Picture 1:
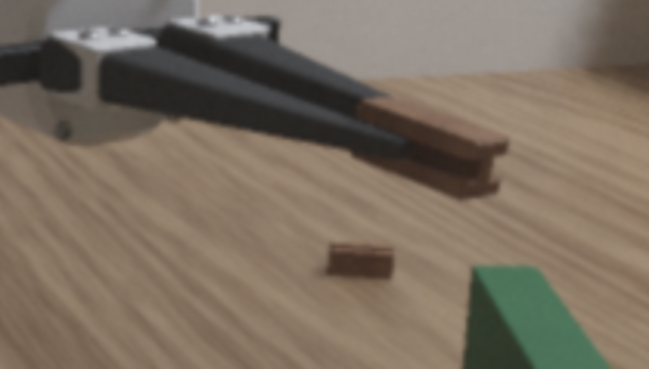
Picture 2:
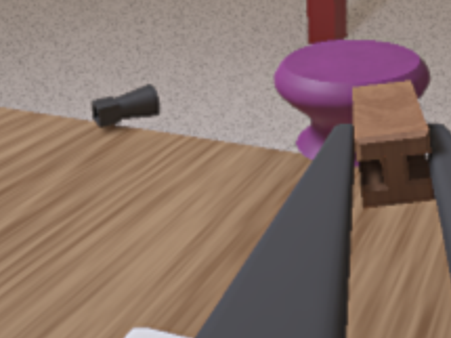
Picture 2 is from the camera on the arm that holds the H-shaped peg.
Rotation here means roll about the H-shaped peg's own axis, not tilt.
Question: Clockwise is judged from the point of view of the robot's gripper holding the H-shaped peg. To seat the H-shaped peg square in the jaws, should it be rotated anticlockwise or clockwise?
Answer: clockwise
